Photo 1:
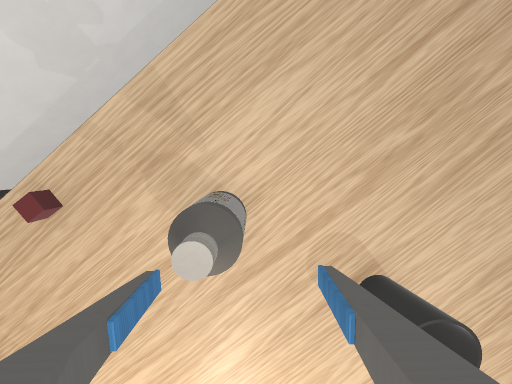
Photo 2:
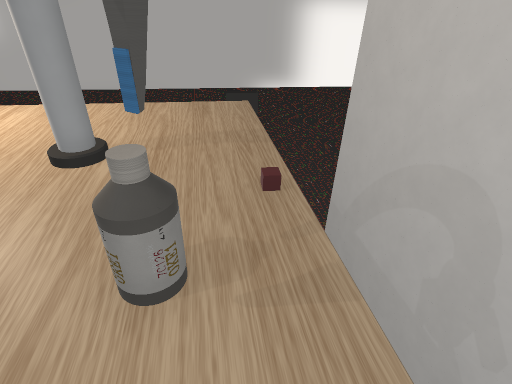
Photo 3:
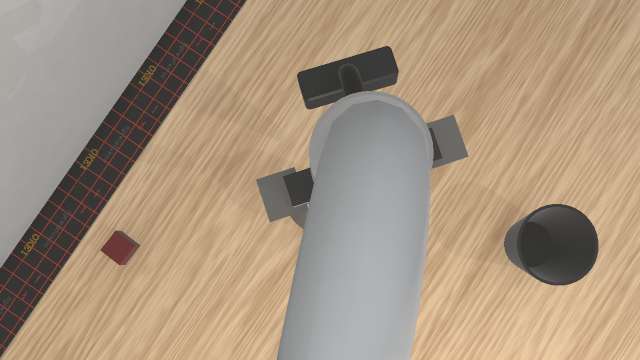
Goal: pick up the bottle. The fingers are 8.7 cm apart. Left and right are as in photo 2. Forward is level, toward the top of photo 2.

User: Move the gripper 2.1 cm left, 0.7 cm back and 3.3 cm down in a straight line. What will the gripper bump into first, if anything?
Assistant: The bottle
